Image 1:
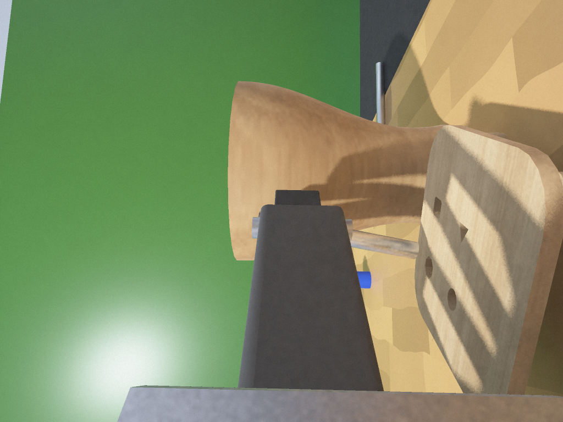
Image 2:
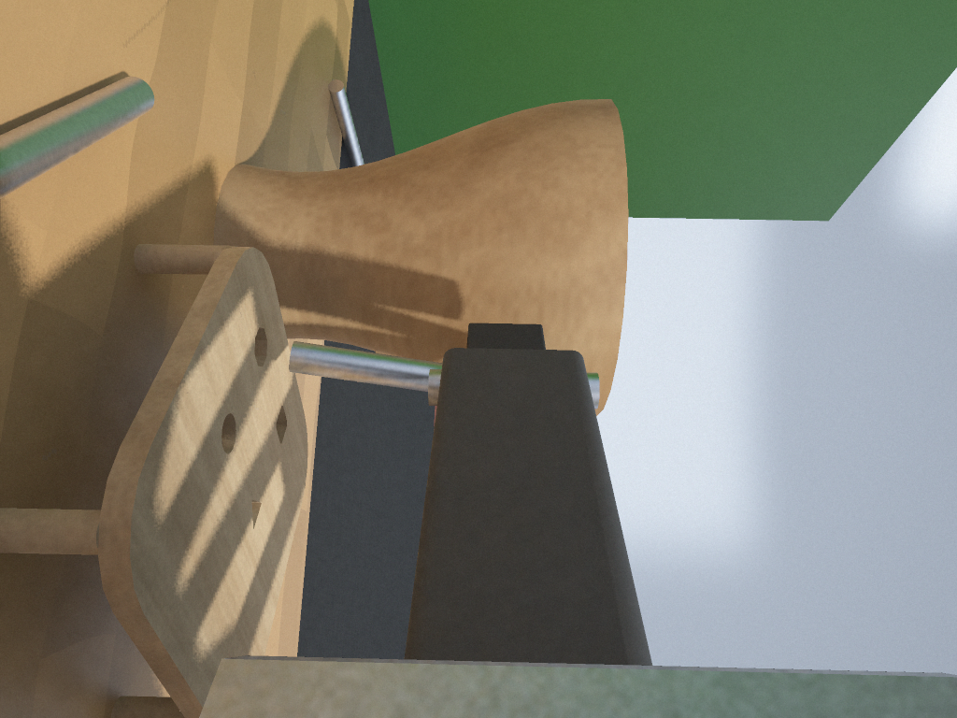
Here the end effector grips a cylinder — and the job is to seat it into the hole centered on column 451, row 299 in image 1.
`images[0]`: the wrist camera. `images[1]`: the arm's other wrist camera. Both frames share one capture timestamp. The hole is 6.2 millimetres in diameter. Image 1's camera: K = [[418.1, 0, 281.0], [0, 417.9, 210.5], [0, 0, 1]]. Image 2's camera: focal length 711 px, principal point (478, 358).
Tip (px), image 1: (415, 250)
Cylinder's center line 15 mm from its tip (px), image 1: (370, 241)
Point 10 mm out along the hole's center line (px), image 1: (415, 298)
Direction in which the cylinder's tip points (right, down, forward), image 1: [0.98, 0.19, 0.04]
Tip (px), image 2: (292, 356)
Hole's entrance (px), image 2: (229, 433)
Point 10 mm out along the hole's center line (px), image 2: (293, 434)
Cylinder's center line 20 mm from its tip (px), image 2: (401, 372)
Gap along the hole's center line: 4.1 mm
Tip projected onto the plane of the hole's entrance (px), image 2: (269, 356)
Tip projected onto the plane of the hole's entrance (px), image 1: (428, 250)
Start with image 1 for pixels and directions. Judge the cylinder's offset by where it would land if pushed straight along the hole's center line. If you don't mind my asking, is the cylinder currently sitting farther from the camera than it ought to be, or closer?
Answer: farther
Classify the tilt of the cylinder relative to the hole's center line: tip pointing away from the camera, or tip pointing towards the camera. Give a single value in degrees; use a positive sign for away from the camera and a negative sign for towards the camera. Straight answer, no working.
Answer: +4
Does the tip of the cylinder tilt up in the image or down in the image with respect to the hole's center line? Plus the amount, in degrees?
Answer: Down, 9 degrees
